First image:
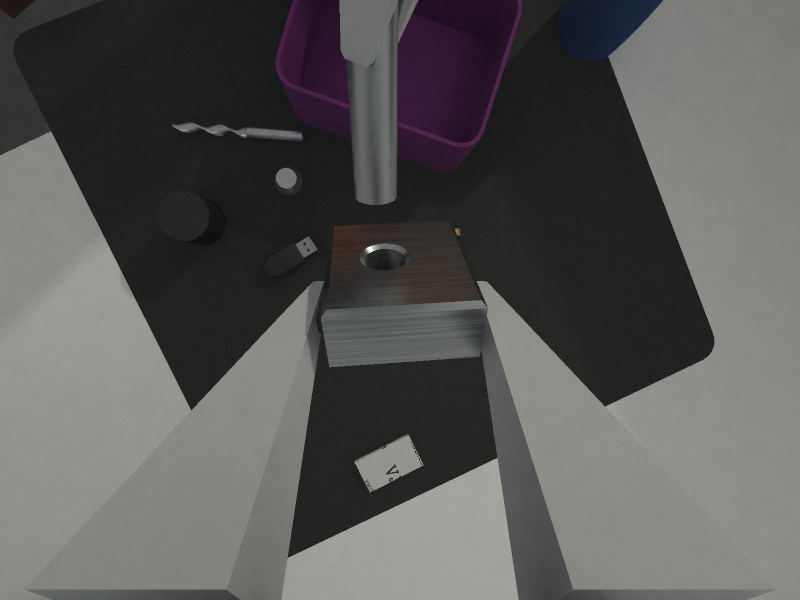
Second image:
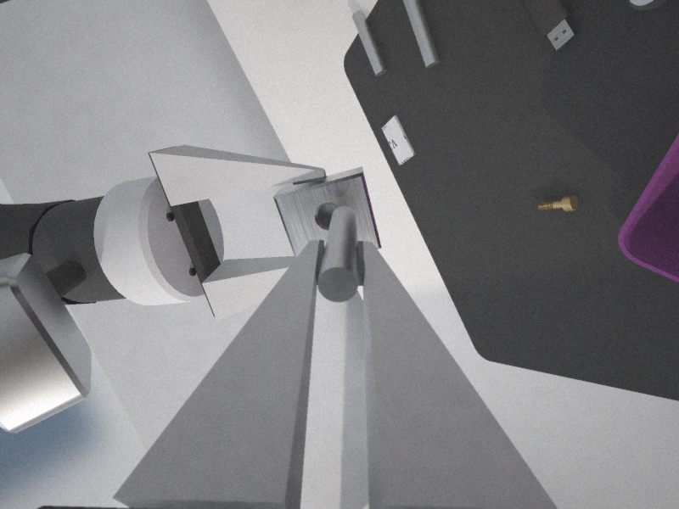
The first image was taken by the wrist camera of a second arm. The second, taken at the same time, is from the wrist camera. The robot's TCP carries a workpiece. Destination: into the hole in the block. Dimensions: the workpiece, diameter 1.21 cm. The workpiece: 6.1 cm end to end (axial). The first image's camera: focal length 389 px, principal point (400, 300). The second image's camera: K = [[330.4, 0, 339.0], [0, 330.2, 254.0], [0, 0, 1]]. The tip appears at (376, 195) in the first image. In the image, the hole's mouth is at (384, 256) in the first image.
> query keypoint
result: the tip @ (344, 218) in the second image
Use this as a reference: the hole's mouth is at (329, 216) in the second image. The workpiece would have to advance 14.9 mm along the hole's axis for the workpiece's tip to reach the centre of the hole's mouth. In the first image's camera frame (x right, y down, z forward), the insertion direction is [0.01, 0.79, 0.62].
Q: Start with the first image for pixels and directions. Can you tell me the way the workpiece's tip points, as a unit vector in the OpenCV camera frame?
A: [-0.01, 0.78, 0.63]

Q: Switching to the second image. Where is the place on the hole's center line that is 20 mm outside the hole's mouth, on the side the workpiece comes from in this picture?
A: (326, 229)

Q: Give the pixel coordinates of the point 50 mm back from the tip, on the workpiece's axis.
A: (339, 267)

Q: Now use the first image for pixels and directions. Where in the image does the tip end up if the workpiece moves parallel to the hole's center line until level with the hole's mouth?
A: (378, 241)

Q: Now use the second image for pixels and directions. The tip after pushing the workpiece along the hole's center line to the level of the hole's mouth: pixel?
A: (345, 209)

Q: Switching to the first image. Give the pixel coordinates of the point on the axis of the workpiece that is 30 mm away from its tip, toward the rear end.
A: (372, 77)

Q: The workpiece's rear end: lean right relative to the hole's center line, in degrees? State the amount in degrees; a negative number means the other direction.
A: 1

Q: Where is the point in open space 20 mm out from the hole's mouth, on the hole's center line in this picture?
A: (382, 190)

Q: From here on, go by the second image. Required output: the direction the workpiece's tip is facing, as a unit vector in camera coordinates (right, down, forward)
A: [0.05, -0.42, 0.91]

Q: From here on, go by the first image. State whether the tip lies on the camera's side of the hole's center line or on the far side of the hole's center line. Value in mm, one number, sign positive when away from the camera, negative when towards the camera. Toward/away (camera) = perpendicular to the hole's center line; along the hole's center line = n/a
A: 8.8

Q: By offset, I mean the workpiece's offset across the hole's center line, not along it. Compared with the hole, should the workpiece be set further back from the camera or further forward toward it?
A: Further forward

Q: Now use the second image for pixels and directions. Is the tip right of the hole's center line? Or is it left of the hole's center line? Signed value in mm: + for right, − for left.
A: 7.5

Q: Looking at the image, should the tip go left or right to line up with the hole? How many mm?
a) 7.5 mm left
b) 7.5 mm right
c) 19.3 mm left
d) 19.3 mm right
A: a
